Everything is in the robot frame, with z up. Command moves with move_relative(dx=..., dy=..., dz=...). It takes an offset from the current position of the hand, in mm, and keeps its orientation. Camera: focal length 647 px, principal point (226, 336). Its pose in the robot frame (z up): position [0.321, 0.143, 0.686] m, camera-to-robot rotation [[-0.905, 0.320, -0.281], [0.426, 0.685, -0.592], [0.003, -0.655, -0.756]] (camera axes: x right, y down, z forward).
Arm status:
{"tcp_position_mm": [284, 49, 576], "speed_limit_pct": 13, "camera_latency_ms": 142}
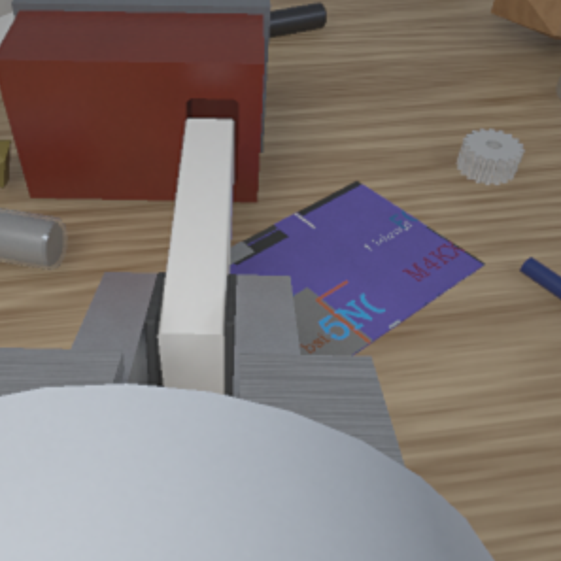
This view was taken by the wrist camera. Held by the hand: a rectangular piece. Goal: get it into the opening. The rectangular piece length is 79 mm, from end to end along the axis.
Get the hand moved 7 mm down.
move_relative(dx=0, dy=0, dz=-7)
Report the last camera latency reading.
142 ms
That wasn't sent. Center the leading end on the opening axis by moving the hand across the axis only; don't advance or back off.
move_relative(dx=0, dy=0, dz=-1)
